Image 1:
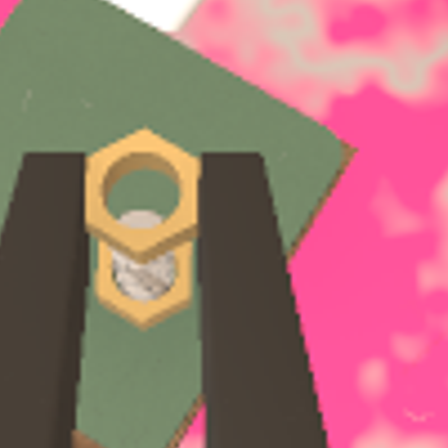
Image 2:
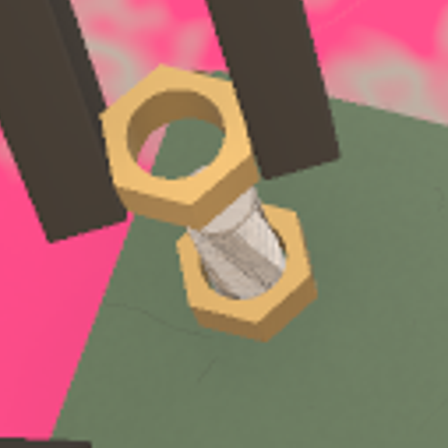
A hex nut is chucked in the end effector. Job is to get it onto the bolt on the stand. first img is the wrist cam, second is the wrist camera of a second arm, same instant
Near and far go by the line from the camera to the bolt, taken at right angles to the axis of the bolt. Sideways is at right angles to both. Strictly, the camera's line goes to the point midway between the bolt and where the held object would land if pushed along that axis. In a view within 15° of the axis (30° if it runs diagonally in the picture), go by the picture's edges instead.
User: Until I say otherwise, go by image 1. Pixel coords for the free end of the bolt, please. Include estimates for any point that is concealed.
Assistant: (139, 238)

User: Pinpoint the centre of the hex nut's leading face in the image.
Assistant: (145, 205)

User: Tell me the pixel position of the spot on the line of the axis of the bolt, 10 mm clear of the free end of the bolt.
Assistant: (136, 210)

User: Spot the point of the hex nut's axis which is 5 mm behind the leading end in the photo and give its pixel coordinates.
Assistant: (141, 190)

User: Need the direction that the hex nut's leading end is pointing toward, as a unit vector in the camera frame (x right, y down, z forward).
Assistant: [0.05, 0.29, 0.96]

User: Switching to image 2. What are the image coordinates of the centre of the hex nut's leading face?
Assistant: (186, 162)

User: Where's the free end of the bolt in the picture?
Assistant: (215, 198)

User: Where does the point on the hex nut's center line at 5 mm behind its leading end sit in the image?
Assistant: (175, 134)

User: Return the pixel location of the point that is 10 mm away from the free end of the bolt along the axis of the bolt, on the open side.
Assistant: (192, 146)

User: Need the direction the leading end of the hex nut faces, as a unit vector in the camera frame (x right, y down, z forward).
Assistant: [-0.04, 0.41, 0.91]

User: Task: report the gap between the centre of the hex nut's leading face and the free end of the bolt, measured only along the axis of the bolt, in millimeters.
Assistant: 9.1 mm

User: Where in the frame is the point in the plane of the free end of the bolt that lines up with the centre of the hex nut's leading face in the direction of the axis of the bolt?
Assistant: (207, 209)

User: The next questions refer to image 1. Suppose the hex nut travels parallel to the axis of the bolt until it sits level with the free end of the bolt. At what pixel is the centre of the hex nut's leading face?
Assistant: (148, 231)

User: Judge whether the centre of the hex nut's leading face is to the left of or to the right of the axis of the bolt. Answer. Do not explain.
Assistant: right

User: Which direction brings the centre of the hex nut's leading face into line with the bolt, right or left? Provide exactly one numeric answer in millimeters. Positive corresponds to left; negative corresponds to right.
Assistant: 0.8

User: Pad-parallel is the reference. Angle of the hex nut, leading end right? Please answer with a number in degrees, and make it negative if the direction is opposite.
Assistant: 3

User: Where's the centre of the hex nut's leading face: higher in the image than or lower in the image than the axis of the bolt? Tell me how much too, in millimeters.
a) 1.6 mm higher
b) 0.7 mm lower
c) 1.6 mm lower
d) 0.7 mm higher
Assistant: d

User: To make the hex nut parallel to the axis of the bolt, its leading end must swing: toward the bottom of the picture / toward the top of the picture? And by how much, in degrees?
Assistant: 0°
